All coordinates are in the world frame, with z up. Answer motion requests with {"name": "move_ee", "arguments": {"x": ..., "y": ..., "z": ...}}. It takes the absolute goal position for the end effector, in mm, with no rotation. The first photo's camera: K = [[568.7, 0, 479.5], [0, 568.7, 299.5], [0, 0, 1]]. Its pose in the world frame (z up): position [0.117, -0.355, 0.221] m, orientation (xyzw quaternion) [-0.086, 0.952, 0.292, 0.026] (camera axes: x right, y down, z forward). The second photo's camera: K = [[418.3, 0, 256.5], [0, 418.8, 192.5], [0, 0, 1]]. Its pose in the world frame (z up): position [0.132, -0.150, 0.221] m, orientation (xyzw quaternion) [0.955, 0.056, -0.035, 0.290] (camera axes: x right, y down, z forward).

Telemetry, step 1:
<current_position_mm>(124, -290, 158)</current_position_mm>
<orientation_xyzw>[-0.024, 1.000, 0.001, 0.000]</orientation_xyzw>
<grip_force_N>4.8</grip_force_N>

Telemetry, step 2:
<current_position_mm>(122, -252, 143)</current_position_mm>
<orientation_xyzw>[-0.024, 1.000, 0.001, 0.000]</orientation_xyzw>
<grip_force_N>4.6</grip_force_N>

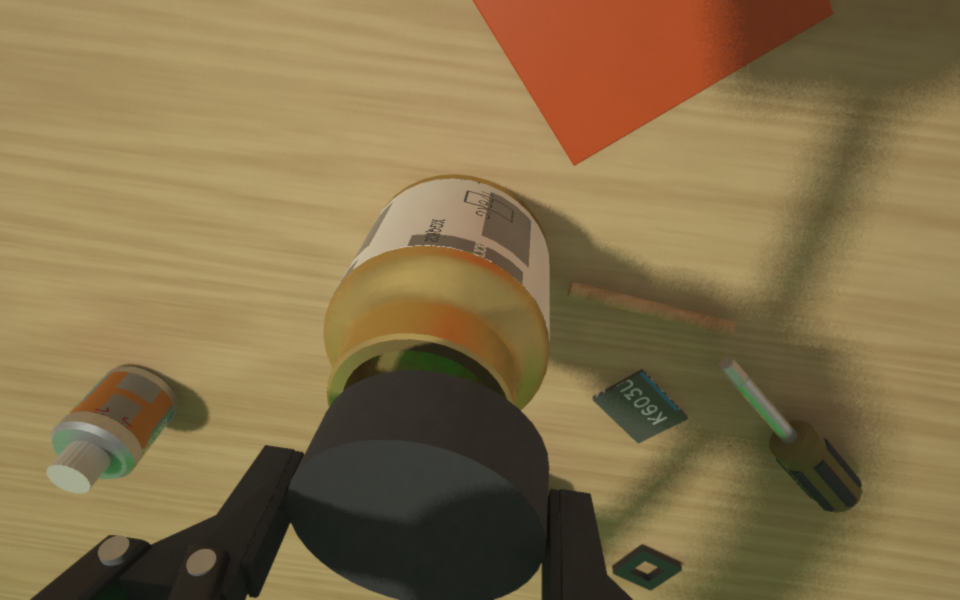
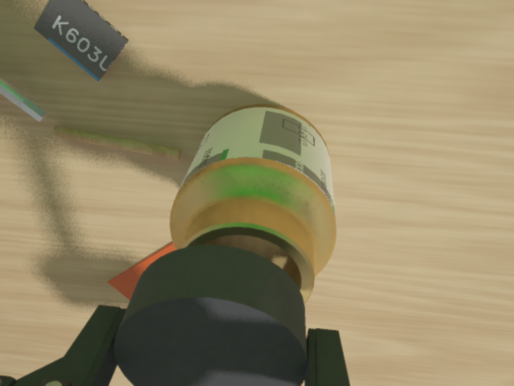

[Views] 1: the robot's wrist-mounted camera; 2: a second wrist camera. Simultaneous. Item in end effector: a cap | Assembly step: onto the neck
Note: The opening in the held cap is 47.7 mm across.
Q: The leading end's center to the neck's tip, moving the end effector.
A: {"name": "move_ee", "arguments": {"x": 128, "y": -252, "z": 130}}
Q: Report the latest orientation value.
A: [-0.024, 1.000, 0.001, 0.000]
